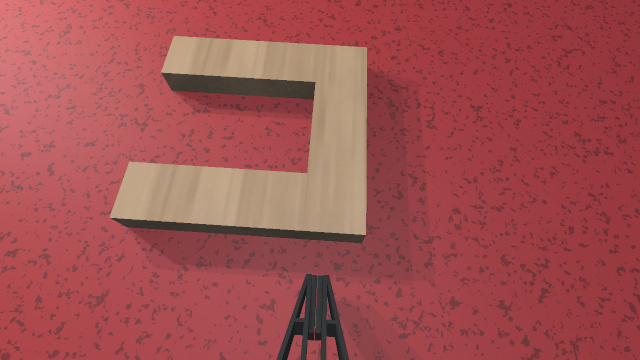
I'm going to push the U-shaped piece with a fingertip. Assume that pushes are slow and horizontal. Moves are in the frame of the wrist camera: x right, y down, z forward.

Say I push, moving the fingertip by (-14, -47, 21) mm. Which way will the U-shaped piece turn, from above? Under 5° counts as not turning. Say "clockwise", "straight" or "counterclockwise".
straight
